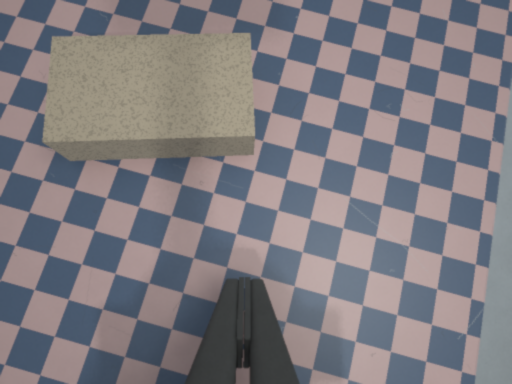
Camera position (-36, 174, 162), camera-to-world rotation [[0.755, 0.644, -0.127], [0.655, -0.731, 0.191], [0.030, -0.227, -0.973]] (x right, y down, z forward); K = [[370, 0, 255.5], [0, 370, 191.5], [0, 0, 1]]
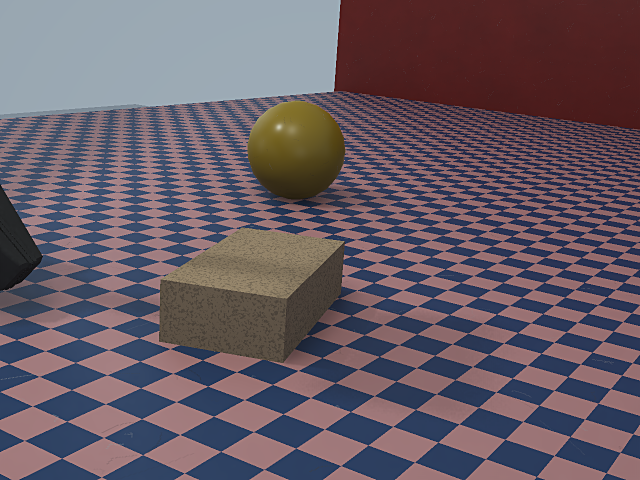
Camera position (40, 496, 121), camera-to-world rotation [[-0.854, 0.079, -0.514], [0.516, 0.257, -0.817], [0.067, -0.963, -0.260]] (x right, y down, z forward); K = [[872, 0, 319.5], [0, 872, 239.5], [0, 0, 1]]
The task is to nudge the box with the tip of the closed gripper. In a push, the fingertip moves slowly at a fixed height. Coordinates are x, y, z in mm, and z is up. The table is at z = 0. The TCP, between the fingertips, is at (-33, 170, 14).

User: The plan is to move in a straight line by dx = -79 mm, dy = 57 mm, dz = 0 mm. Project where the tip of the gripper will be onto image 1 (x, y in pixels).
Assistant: (194, 70)

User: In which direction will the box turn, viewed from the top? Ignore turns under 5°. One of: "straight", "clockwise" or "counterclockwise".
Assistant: counterclockwise
